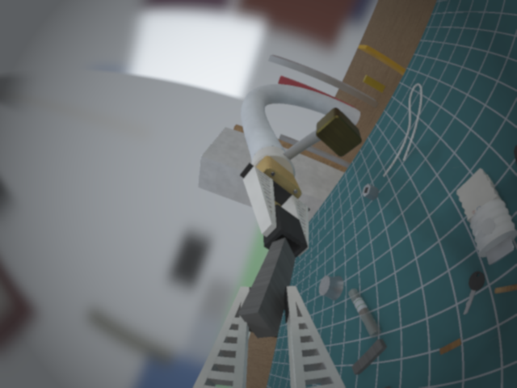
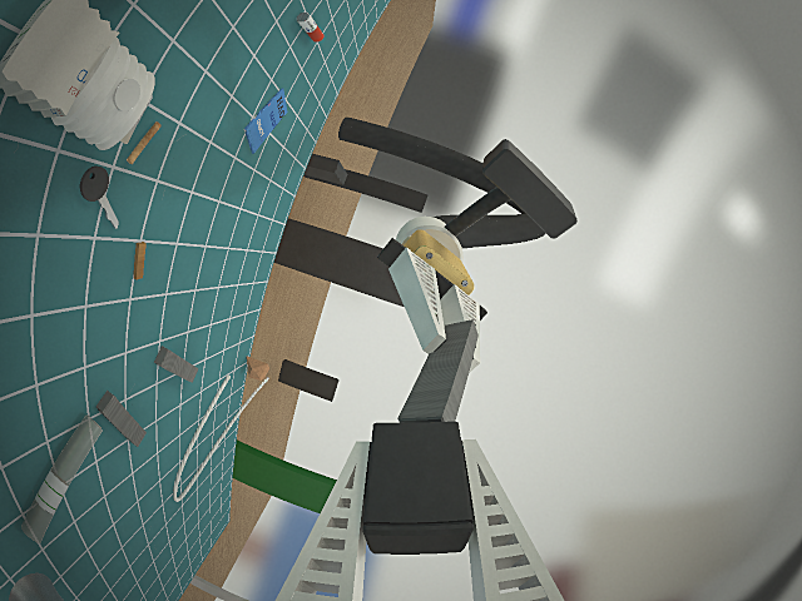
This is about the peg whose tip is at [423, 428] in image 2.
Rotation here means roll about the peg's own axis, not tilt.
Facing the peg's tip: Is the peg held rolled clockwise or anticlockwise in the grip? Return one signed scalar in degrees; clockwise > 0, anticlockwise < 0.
27.3
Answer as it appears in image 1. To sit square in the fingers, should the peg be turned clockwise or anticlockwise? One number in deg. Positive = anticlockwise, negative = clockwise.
-27.3
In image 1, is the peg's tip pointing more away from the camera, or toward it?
away
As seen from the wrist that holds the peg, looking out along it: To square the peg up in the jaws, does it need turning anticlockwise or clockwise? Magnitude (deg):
clockwise, 27.3°
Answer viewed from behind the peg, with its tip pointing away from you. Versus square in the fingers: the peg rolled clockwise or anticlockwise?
anticlockwise
